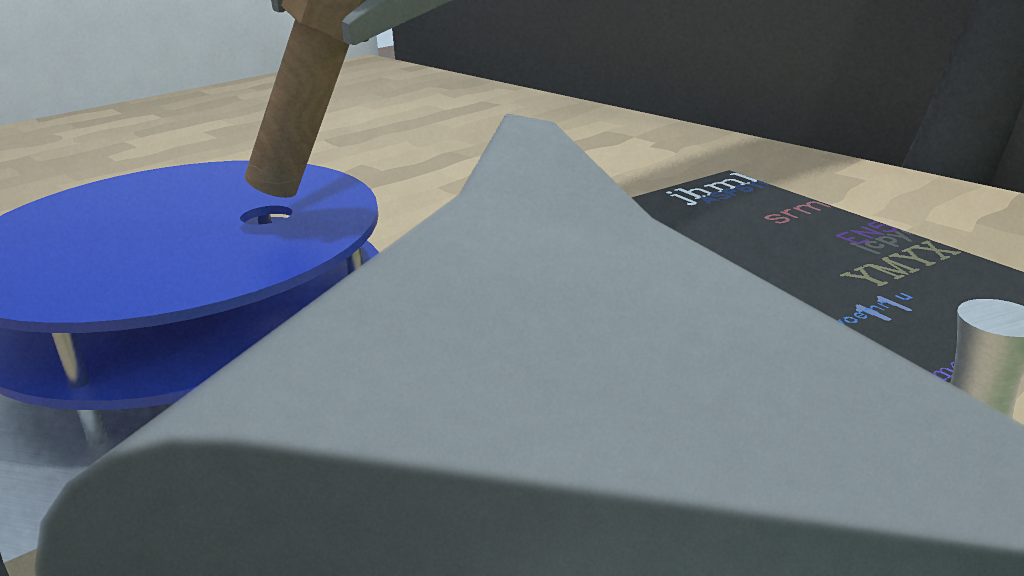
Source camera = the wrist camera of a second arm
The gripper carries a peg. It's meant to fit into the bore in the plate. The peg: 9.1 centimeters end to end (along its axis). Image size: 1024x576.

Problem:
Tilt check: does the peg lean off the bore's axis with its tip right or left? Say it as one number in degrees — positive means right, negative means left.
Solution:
-25

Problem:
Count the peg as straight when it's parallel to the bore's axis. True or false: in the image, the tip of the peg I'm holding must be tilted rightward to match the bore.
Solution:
True

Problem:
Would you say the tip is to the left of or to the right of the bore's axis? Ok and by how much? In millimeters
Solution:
Right, 3 mm

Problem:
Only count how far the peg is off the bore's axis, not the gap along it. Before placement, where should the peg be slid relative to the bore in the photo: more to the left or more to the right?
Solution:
It should be slid more to the left.

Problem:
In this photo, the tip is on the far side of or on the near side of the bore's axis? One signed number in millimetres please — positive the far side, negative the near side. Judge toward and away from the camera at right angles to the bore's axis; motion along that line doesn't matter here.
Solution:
-10

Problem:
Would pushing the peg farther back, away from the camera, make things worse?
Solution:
No
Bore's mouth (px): (266,214)
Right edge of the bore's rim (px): (292,210)
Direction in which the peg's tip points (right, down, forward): [-0.41, 0.82, 0.40]
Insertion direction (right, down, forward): [0.04, 0.89, 0.45]
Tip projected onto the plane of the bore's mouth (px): (278,224)
